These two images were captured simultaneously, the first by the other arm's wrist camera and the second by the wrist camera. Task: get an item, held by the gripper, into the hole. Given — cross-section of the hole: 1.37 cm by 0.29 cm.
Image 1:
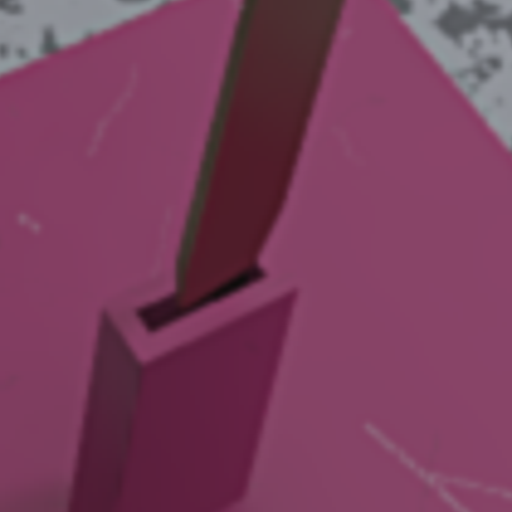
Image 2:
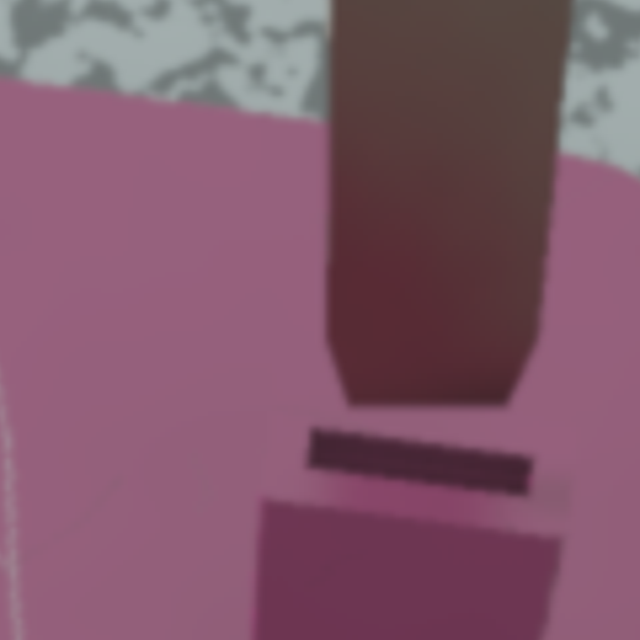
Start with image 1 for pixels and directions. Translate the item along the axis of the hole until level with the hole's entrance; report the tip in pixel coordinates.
(211, 306)

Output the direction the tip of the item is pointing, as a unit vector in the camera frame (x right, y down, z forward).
[-0.14, 0.72, 0.68]

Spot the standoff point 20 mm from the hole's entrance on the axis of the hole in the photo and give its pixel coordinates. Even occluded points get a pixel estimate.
(227, 174)

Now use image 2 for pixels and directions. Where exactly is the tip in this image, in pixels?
(428, 402)

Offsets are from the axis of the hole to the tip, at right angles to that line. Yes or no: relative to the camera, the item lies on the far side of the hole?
Yes

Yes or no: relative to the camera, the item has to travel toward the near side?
Yes

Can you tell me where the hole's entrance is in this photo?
(420, 462)

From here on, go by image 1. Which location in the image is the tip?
(216, 283)

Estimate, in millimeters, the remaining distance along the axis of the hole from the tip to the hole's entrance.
4.1 mm

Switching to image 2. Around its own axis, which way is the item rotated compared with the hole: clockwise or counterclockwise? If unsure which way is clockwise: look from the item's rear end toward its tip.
counterclockwise

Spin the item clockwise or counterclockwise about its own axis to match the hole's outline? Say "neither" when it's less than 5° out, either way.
clockwise

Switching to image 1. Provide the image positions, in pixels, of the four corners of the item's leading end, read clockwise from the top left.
(176, 304), (250, 257), (255, 262), (181, 310)

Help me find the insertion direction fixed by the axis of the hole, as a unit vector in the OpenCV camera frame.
[-0.10, 0.70, 0.70]

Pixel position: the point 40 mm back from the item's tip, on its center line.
(290, 18)

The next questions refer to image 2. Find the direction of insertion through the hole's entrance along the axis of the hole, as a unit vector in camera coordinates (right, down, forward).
[-0.10, 0.62, 0.78]

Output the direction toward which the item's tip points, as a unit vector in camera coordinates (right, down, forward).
[-0.06, 0.62, 0.78]

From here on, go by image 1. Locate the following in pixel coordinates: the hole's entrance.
(201, 293)

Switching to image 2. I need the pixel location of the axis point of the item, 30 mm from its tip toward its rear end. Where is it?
(445, 100)

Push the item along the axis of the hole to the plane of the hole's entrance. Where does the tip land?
(423, 437)

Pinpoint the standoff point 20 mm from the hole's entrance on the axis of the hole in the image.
(446, 278)
